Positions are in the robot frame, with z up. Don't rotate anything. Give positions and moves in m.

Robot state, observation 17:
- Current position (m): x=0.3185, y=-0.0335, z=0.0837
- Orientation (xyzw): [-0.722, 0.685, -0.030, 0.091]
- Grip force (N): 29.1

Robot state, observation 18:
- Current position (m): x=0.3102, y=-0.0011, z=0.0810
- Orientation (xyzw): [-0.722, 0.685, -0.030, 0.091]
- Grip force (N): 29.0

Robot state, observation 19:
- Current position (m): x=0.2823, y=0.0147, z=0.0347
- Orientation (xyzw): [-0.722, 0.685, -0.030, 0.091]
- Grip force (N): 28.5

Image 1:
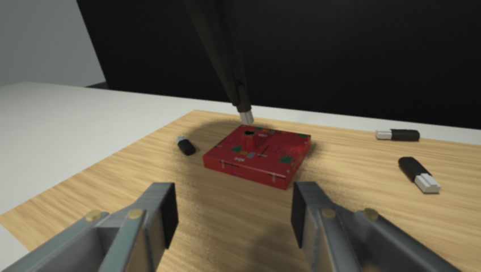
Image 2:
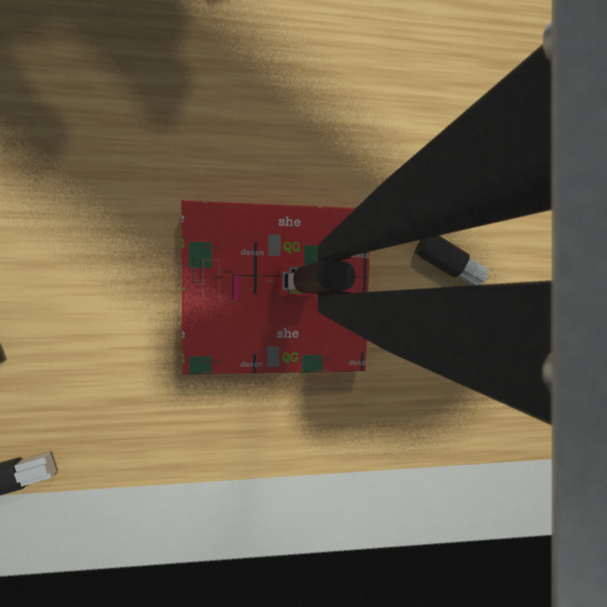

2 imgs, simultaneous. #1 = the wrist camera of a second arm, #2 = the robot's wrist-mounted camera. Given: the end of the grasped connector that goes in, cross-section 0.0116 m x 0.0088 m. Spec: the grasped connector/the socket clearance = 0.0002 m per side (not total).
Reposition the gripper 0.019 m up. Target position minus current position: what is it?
x=0.0000, y=0.0000, z=0.0190
